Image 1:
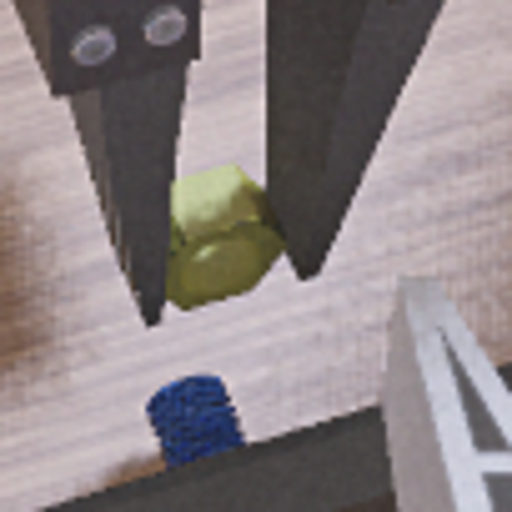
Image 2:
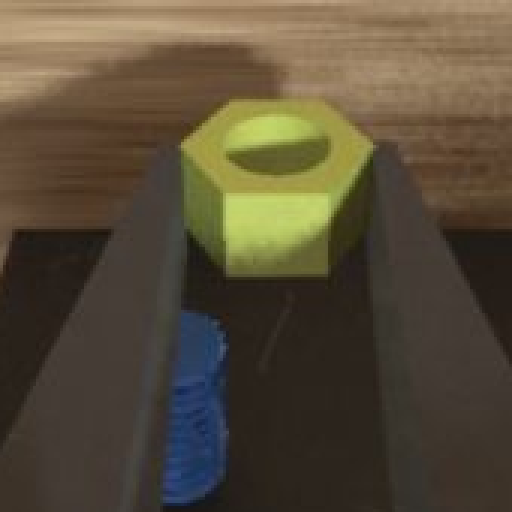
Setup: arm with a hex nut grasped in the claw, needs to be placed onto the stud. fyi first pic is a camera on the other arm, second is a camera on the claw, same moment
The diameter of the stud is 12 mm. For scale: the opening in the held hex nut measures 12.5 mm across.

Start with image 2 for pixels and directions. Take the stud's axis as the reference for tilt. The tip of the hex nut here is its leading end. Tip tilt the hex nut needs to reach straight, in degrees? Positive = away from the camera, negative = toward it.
+5.2°
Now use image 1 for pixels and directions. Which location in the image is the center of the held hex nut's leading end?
[220, 266]
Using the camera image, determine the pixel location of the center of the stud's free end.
[183, 394]
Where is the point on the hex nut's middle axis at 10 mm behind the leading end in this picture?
[196, 213]
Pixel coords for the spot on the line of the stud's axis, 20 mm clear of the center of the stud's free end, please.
[135, 275]
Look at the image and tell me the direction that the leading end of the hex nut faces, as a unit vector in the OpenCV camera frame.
[0.32, 0.78, -0.54]
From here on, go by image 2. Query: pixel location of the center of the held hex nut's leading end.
[277, 223]
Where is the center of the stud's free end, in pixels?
[175, 344]
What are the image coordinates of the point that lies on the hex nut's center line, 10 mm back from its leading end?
[277, 146]
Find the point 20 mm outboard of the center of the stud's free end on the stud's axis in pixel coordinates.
[171, 207]
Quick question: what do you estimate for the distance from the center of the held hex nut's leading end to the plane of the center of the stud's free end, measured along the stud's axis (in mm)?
18
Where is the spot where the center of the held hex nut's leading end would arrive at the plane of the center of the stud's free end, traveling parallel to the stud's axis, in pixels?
[276, 343]
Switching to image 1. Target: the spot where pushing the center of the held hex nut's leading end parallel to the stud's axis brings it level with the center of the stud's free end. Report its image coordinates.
[264, 370]
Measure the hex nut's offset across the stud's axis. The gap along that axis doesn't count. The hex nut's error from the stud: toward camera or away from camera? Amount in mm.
Away from camera, 3 mm.
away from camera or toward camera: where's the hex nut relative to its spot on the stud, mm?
away from camera, 3 mm
